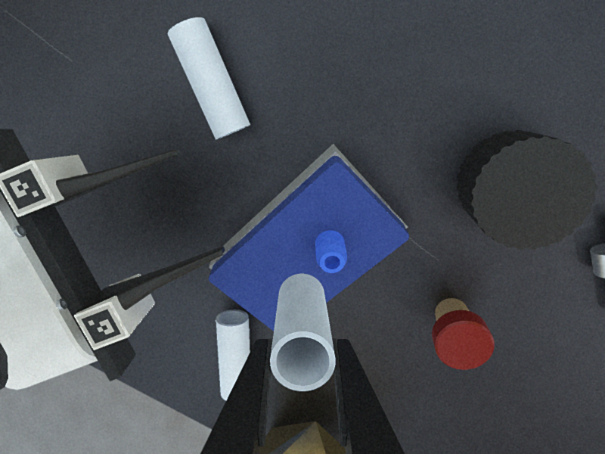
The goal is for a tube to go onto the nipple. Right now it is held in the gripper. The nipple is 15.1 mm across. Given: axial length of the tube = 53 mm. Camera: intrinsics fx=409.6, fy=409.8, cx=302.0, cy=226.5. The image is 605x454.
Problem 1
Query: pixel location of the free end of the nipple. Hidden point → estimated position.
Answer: (332, 262)
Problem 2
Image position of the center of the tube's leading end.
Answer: (301, 295)
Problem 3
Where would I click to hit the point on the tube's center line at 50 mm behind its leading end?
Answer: (302, 356)
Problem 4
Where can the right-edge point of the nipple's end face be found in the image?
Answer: (344, 261)
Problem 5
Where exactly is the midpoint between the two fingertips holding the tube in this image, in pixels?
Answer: (302, 343)
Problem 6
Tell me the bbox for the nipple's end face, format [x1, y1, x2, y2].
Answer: [319, 251, 344, 273]
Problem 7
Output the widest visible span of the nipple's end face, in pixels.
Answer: 25 px
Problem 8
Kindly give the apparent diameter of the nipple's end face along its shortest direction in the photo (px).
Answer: 21 px
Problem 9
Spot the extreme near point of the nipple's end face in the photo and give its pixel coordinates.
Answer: (331, 251)
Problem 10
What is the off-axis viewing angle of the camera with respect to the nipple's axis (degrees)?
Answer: 32°
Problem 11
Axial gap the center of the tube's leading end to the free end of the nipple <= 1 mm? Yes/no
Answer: No
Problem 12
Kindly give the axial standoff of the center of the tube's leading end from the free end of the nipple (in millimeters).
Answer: 25.8 mm
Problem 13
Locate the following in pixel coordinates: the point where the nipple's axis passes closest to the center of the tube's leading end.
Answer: (336, 295)
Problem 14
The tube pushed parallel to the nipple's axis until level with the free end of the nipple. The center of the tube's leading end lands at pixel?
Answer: (301, 262)
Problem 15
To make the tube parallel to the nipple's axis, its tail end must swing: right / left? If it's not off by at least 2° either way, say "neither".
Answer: neither
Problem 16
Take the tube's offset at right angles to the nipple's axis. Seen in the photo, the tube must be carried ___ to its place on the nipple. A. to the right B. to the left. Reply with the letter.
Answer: A
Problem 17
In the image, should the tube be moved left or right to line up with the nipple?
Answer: Right
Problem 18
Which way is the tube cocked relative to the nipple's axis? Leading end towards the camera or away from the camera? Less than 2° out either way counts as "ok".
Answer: Away
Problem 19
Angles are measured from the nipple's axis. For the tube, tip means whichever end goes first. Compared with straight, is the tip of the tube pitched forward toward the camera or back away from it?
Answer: The tip is pitched back away from the camera.
